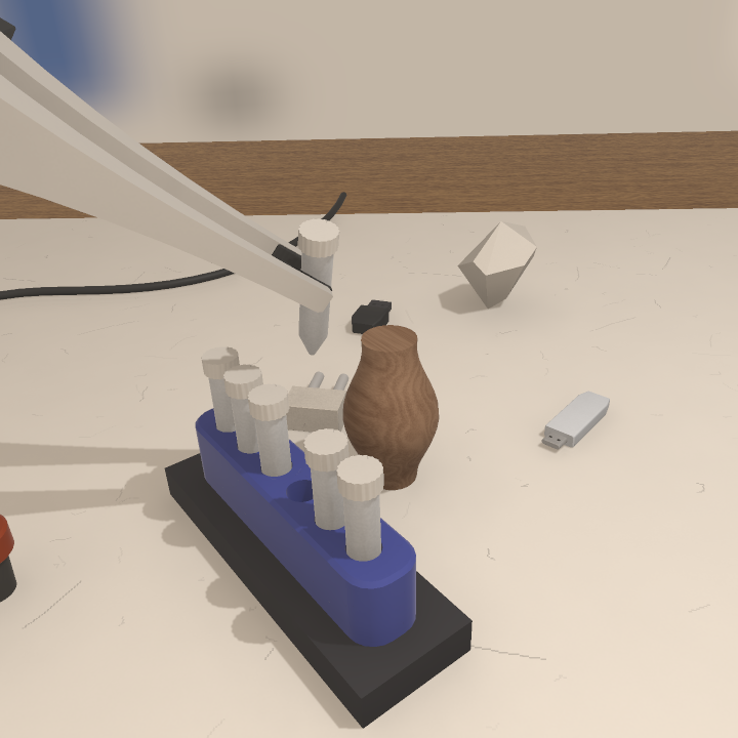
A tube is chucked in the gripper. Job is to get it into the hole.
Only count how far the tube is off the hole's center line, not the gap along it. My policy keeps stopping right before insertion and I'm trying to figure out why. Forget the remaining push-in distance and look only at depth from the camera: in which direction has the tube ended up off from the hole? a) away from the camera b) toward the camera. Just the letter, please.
a
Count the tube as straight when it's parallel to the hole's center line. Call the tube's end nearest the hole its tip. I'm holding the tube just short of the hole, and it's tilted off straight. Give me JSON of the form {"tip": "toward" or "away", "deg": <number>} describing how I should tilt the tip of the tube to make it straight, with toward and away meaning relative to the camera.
{"tip": "toward", "deg": 14}
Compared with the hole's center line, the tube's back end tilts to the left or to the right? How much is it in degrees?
Right, 6 degrees
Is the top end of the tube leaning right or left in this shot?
Right.
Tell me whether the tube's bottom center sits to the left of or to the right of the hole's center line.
Right
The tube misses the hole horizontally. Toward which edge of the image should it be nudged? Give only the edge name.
left
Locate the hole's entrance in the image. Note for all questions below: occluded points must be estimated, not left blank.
(302, 490)
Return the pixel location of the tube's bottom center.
(312, 352)
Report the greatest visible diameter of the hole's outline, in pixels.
34 px
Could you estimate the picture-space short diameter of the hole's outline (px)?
22 px
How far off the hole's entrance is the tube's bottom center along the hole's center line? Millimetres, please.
25 mm
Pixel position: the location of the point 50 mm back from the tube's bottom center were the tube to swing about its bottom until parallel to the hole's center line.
(300, 213)
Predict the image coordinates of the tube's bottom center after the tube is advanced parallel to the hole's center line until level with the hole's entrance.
(316, 411)
